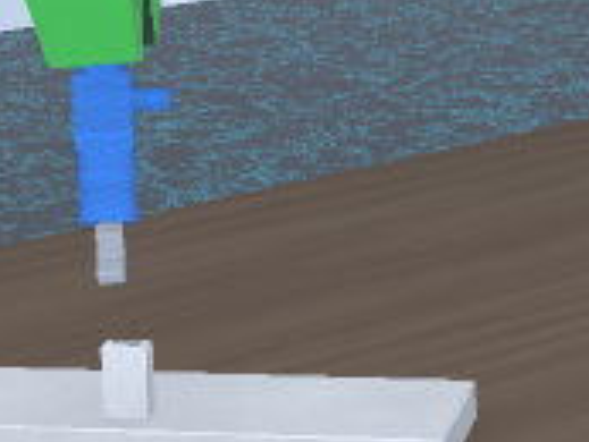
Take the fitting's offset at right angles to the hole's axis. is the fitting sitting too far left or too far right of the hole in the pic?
too far left

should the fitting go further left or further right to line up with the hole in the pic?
further right

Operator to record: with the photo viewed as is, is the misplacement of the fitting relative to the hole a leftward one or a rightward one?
Leftward

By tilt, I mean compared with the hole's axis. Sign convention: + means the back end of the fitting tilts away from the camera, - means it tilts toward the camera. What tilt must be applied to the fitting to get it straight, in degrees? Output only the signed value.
-19
